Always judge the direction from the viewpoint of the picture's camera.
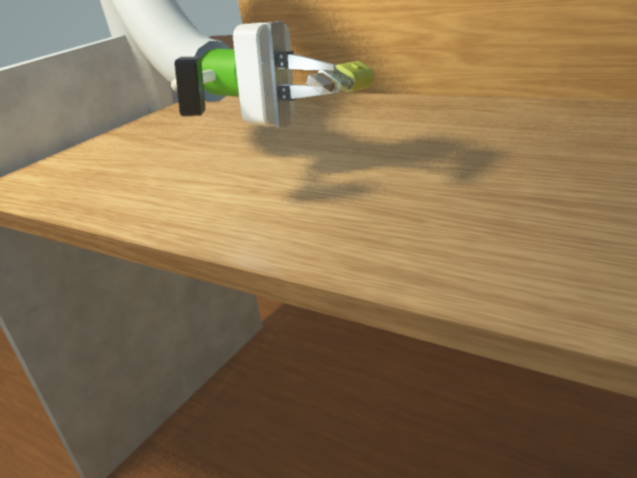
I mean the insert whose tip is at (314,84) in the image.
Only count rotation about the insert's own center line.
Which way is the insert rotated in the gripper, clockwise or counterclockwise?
clockwise
